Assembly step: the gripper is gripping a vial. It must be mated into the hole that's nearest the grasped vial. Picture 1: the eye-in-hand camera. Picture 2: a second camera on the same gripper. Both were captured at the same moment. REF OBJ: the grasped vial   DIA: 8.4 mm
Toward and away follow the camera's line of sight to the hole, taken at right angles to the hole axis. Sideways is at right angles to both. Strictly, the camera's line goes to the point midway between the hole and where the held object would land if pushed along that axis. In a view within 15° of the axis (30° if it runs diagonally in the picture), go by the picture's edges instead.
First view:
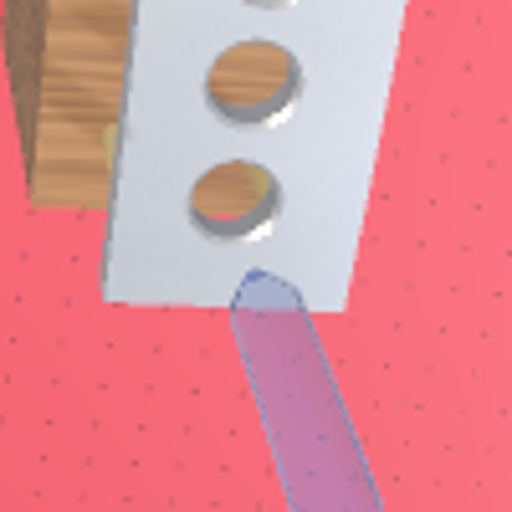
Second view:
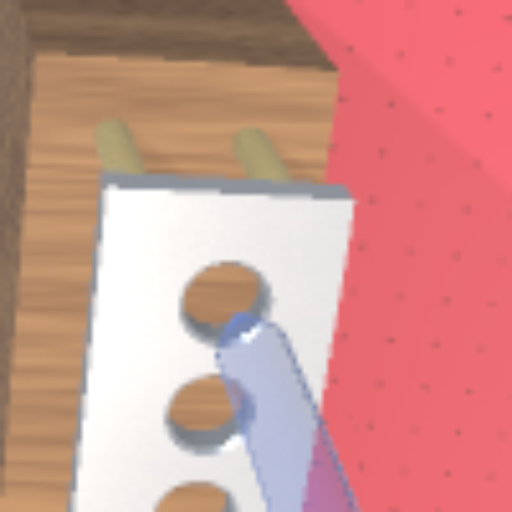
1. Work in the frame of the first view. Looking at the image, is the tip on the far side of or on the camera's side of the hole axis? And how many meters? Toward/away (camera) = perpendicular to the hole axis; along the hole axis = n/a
far side, 0.0033 m
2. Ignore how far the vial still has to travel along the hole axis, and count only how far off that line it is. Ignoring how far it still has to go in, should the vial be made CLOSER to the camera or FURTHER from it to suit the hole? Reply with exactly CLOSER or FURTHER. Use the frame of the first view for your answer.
CLOSER
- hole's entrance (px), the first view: (234, 203)
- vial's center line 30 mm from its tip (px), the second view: (296, 465)
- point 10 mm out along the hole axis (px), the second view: (241, 342)
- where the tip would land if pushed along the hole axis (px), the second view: (223, 279)
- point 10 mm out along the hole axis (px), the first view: (250, 247)
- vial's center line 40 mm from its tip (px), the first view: (328, 486)
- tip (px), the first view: (254, 276)
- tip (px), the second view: (240, 319)
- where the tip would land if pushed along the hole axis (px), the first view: (237, 228)
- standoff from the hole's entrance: 0.0108 m
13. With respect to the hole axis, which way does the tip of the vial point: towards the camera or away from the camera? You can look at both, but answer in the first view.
away
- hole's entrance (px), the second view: (225, 305)
